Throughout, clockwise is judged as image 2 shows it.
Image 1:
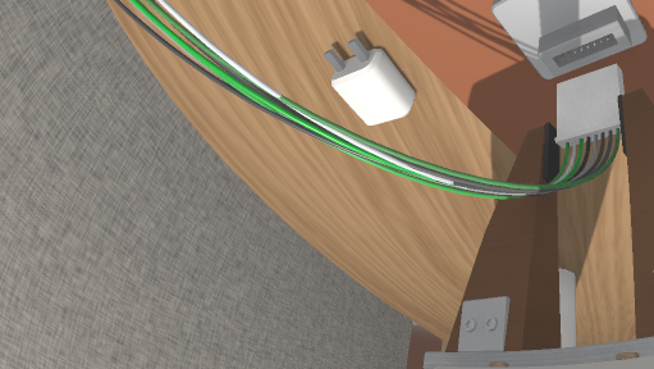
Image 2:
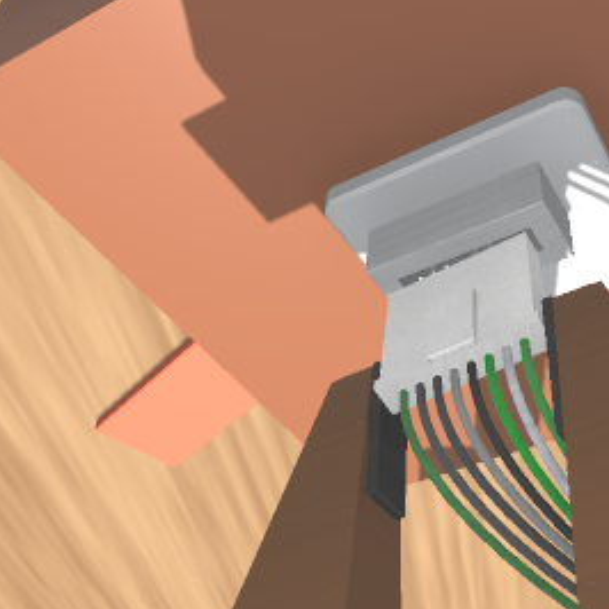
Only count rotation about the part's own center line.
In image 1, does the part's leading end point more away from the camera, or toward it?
Away
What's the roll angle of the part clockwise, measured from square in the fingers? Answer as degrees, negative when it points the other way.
0
